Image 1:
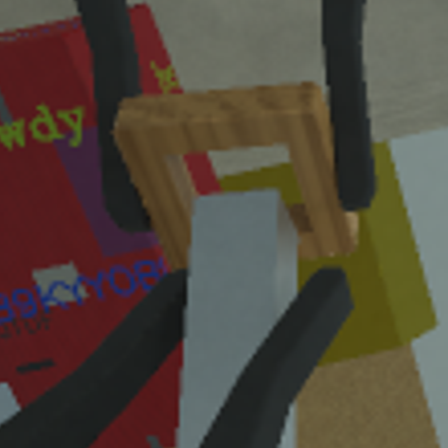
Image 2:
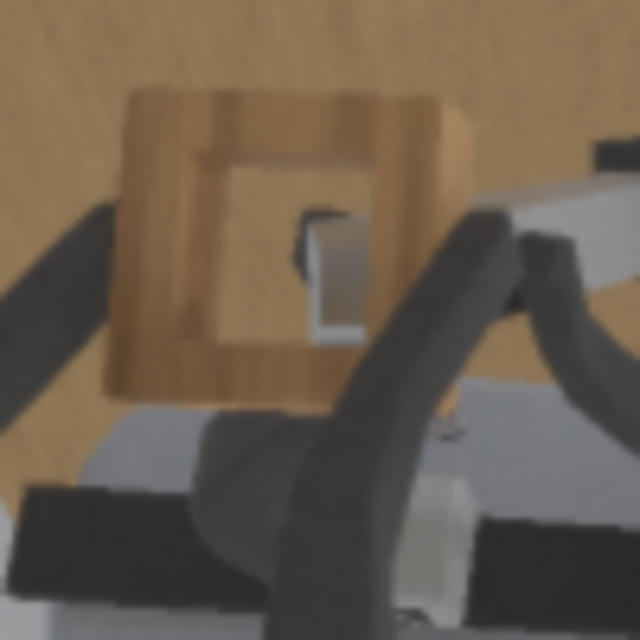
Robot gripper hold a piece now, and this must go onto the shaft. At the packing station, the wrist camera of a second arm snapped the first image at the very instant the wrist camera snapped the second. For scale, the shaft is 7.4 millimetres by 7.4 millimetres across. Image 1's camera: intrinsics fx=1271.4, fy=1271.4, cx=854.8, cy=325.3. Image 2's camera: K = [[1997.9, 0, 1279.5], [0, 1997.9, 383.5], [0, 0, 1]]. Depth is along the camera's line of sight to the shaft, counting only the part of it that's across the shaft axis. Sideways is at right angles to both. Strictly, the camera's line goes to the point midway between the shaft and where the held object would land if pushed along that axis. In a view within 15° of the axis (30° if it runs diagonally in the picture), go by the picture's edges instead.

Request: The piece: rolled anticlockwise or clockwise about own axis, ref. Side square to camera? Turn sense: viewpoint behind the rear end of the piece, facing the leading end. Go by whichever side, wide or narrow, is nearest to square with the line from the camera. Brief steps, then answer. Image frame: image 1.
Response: Across its leading end, its midline runs from [142, 205] to [337, 185]
Square to the camera, that would run from [137, 177] to [338, 212]
So it's rolled about 22° clockwise
Final answer: clockwise
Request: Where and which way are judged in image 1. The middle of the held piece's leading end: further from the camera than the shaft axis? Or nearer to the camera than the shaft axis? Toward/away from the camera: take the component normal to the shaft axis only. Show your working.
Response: Image 1: leading end at [241, 195], shaft at [248, 207]
Image 2: leading end at [314, 260], shaft at [360, 286]
Let g be the gap along the axis, d the offset away from image 1's camera, and s the offset to the right in image 1
s ≈ -0.6 mm
In image 1 it looks 1.1 mm out along the axis: 0.78 g - 0.62 d = 1.1
In image 2 it looks -2.2 mm across the axis (down is positive): -1.0 d - 0.03 s = -2.2
Solving: g = 3.2 mm, d = 2.2 mm
Final answer: further
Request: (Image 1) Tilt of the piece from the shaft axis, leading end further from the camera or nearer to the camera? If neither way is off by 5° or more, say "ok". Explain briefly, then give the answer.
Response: Leading end at [241, 195]
10 mm back along its center line: [250, 138]
If it were straight, that would be at [244, 120]
The difference has a component of 15.0 px further from the camera
At about 6.38 px/mm, that's 15.0 / 6.38 = 2.4 mm
Its rear end leans asin(2.4 / 10) = 14° that way, so its leading end points nearer to the camera
Final answer: nearer
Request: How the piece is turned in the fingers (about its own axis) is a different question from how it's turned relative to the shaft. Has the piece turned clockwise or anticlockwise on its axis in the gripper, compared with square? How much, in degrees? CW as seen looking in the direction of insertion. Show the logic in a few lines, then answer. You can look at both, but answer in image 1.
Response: Across its leading end, its midline runs from [142, 205] to [337, 185]
Square in the fingers, that would run from [142, 205] to [337, 185]
So it's rolled about 0°
Final answer: 0°
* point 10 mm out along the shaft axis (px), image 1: [251, 130]
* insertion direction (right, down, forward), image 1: [0.21, 0.83, -0.51]
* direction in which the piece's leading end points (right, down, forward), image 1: [0.24, 0.68, -0.70]
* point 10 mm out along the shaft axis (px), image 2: [282, 306]
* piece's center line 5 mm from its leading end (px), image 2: [274, 247]
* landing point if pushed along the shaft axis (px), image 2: [339, 255]
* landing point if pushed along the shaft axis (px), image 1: [240, 220]
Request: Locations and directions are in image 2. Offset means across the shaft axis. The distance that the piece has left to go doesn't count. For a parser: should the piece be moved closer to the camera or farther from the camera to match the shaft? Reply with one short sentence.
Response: It should be moved closer to the camera.
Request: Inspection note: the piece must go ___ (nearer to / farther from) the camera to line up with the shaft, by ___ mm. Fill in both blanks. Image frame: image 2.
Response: Nearer to, 0.7 mm
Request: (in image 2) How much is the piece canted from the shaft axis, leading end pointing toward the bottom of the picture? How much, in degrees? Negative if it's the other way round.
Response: 14
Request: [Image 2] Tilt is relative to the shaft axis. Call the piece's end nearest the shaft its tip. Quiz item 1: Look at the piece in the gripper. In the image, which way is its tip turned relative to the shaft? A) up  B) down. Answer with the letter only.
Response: B
